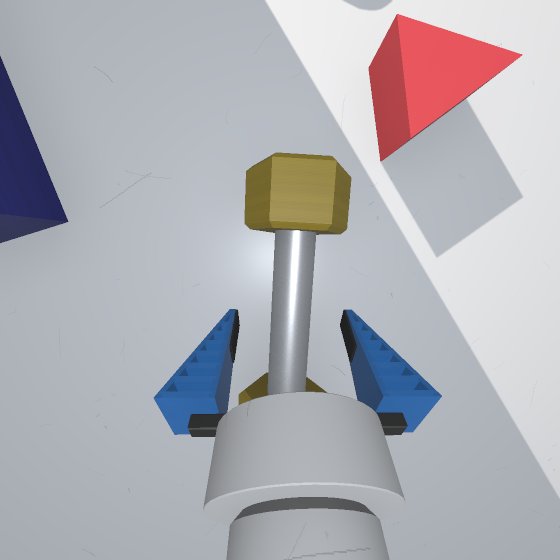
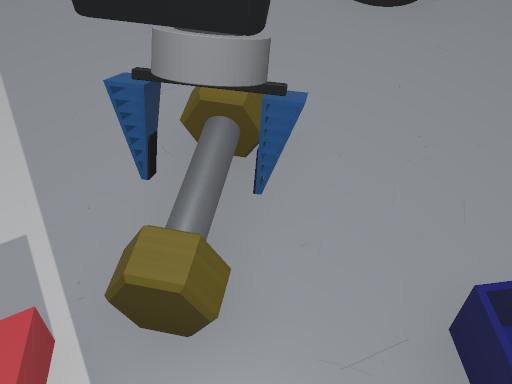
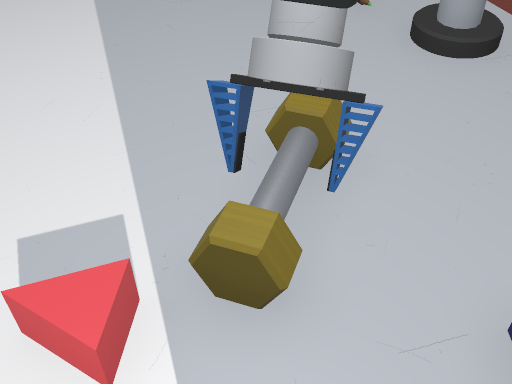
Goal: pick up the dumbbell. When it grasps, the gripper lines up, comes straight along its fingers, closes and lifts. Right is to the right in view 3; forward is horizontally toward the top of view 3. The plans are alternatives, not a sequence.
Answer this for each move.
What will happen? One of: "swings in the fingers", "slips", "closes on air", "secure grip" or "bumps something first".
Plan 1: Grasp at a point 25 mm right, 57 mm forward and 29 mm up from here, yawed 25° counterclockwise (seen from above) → closes on air
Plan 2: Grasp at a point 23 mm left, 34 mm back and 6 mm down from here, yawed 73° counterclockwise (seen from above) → bumps something first
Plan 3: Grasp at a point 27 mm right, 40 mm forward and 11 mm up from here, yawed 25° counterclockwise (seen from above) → slips
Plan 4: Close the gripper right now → secure grip
